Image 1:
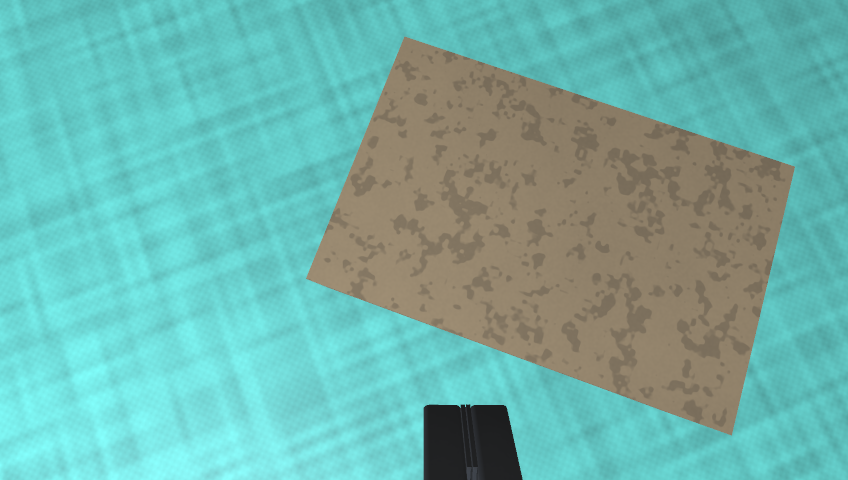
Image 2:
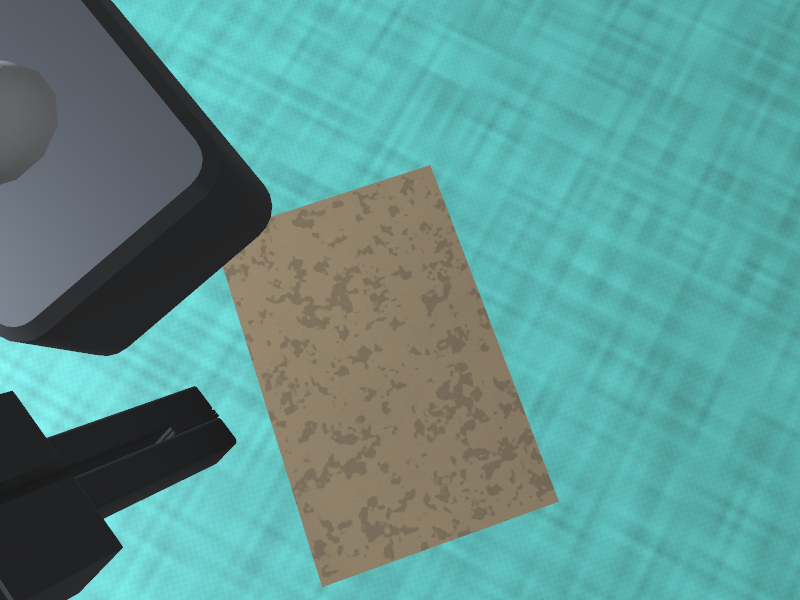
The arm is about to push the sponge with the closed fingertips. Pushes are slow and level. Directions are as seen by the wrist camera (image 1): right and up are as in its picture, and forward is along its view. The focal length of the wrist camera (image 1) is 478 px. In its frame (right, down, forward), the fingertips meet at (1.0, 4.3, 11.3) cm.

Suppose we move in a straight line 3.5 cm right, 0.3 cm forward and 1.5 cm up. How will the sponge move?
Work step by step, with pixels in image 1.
The push goes from (464, 422) to (609, 355).
In image 1, it goes mostly right.
The center of mass is at (541, 232). Projected to the push's height, it's at (537, 236).
The push's line passes below the center of mass.
Pushing right, below the center of mass, turns it counterclockwise.
Answer: It slides, and turns counterclockwise by about 15° (seen from above).

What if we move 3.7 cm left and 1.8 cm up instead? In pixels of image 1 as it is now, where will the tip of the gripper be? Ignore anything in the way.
(306, 347)

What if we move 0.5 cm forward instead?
(462, 414)

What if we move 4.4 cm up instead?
(464, 235)

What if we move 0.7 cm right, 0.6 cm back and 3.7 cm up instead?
(498, 267)
